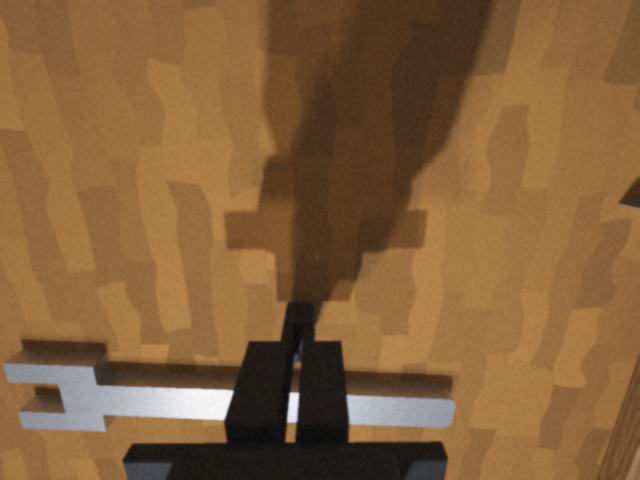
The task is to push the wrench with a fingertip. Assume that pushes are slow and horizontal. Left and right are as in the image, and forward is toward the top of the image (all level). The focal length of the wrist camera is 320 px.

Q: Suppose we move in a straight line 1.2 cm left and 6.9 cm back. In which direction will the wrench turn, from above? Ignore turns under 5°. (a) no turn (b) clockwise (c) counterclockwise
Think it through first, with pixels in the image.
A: The push goes from (300, 320) to (281, 423).
In the image, it goes mostly down.
The center of mass is at (219, 396).
The push's line passes right of the center of mass.
Pushing down, right of the center of mass, turns it clockwise.
Answer: b

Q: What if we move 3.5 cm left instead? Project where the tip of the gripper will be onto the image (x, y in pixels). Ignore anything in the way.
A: (234, 321)
